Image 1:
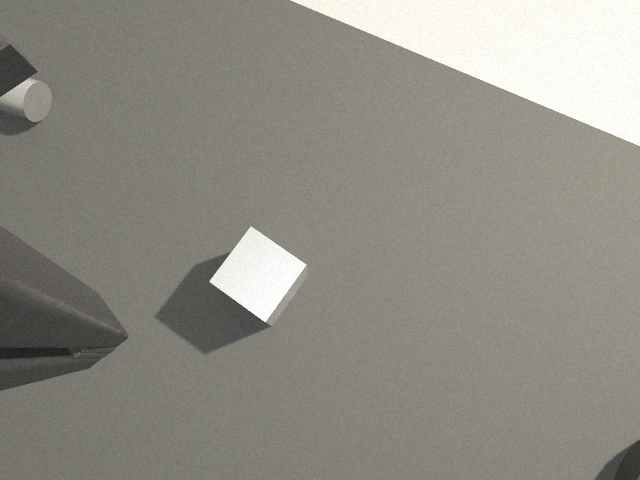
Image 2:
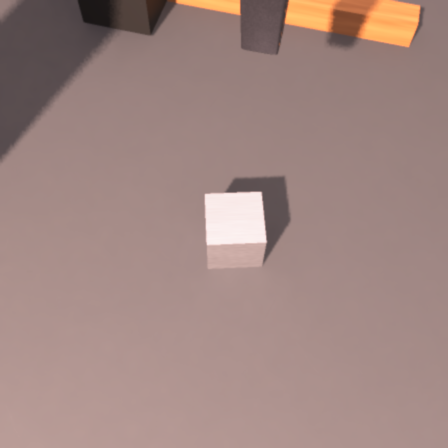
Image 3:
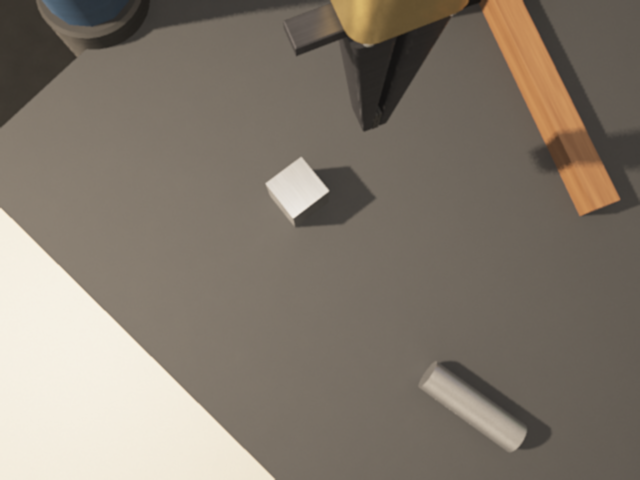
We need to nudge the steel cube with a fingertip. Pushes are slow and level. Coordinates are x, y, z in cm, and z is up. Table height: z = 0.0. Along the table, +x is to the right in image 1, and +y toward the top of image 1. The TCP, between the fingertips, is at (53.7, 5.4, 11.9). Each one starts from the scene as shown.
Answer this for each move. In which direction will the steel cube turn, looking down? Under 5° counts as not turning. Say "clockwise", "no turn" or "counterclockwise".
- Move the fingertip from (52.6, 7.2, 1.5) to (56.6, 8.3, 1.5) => clockwise
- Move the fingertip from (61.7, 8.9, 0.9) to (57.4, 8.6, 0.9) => counterclockwise
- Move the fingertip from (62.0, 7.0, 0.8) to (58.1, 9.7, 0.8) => counterclockwise
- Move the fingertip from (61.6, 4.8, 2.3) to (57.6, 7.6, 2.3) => clockwise
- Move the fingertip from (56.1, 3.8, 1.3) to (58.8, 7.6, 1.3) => counterclockwise
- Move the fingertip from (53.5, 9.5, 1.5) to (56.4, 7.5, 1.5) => counterclockwise
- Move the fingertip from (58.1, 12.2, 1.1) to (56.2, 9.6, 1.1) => counterclockwise
